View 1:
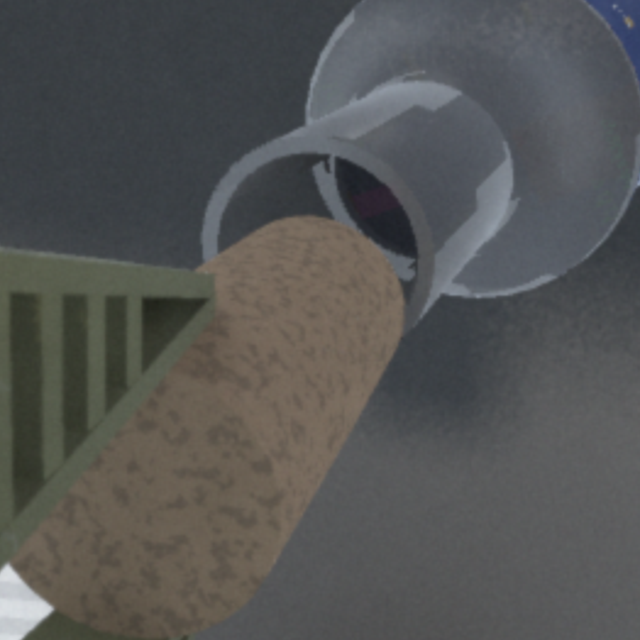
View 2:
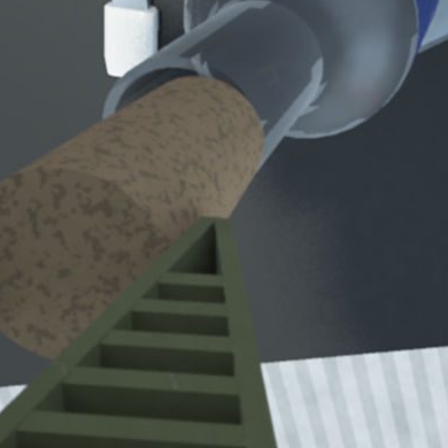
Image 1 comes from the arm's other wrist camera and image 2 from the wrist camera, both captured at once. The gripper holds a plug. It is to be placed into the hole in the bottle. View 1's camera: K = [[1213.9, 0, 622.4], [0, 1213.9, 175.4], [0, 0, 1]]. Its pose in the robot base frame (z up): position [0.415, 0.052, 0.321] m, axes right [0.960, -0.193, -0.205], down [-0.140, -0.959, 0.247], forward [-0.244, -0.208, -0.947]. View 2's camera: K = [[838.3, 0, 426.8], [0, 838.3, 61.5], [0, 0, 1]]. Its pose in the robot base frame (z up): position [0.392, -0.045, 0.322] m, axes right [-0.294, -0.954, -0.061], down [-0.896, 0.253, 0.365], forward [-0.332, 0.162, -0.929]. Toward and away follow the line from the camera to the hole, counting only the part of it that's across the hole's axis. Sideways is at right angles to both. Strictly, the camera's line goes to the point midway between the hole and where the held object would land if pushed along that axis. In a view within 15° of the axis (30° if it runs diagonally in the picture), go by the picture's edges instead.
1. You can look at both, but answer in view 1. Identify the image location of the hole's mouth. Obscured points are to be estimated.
(317, 254)
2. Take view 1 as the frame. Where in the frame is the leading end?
(313, 305)
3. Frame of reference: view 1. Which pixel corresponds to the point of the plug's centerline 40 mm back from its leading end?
(151, 477)
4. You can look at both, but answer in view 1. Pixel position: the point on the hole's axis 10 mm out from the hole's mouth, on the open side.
(284, 280)
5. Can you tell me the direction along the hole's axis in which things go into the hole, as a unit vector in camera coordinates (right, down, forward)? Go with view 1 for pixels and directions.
[0.11, -0.21, 0.97]
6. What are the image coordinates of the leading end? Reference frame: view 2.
(200, 138)
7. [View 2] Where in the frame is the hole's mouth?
(181, 135)
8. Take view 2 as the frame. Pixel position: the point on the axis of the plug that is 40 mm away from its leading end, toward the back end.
(84, 252)
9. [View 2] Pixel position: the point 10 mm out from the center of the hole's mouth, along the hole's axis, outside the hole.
(156, 158)
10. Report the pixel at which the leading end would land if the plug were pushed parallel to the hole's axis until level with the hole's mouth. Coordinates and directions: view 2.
(208, 130)
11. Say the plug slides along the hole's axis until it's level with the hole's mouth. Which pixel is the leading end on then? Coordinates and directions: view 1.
(324, 295)
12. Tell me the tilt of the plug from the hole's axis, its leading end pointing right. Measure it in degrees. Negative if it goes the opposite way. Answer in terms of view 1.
-2
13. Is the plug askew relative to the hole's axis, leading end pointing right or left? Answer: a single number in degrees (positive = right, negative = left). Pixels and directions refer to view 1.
-2
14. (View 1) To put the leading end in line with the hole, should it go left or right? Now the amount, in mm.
Left, 0.6 mm
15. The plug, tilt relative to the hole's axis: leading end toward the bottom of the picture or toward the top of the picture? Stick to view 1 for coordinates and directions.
Up
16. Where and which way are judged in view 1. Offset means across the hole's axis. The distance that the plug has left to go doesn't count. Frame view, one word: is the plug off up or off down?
down
